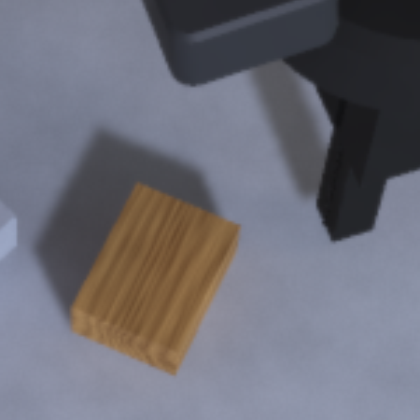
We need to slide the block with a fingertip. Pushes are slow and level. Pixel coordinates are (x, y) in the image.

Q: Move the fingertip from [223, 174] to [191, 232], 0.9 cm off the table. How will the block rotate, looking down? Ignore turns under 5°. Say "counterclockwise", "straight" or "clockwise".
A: straight
